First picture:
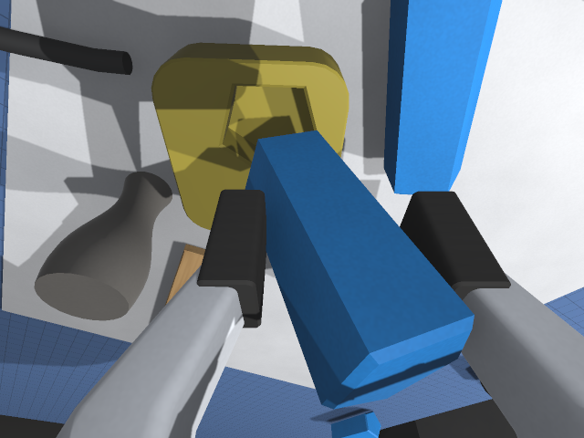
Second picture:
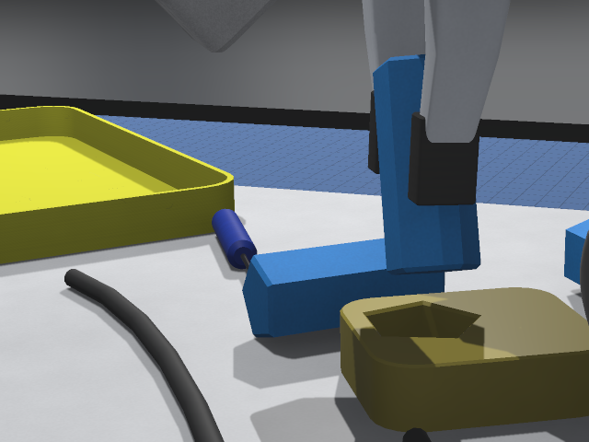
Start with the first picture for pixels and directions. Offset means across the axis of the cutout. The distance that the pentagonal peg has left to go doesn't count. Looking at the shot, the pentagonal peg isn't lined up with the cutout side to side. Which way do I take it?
Left
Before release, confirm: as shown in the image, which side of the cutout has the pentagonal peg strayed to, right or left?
Right
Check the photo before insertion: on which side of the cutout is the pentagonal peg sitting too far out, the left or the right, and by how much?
The right, 6 mm
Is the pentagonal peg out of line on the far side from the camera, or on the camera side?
On the far side from the camera, 5 mm.
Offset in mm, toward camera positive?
-5 mm
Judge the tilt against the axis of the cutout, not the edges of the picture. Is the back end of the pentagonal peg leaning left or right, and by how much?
Right, 19°
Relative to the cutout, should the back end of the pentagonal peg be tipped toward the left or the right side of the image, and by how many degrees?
Toward the left side, 19 degrees
